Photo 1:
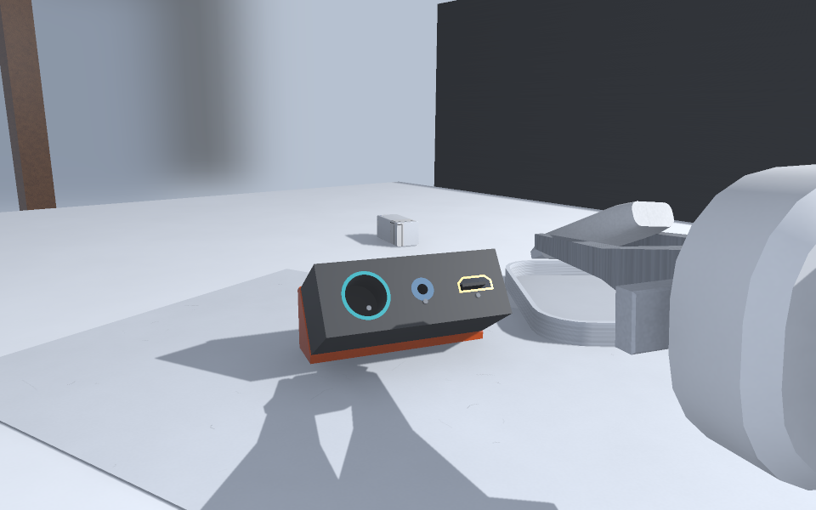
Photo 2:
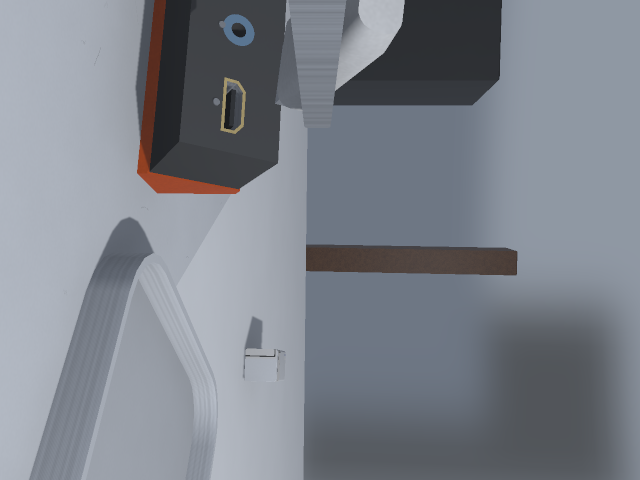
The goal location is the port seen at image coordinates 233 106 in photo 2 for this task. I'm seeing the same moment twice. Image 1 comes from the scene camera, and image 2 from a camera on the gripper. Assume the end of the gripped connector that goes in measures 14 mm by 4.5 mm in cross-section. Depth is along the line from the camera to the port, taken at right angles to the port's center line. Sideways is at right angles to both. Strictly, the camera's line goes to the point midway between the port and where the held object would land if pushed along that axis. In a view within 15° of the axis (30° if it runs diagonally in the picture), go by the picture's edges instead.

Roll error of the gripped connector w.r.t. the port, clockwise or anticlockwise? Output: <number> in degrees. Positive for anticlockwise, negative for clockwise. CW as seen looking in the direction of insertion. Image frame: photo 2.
-2
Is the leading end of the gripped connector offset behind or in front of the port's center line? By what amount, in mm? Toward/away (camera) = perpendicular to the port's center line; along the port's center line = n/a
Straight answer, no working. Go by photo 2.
in front, 8.8 mm
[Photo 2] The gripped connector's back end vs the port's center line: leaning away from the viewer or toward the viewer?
toward
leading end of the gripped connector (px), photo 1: (545, 252)
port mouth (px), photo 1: (474, 283)
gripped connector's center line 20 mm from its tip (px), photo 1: (583, 239)
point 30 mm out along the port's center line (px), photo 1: (508, 258)
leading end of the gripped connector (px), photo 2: (287, 76)
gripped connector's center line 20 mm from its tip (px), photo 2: (318, 45)
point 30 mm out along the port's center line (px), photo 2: (279, 62)
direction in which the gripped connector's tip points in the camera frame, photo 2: [-0.35, 0.08, 0.93]
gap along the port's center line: 40.5 mm
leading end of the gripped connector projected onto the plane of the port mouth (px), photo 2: (223, 134)
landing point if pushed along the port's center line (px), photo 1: (495, 287)
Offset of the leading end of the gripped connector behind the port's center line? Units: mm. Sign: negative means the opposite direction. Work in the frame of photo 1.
7.2
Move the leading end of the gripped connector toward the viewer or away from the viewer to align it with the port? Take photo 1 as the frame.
toward
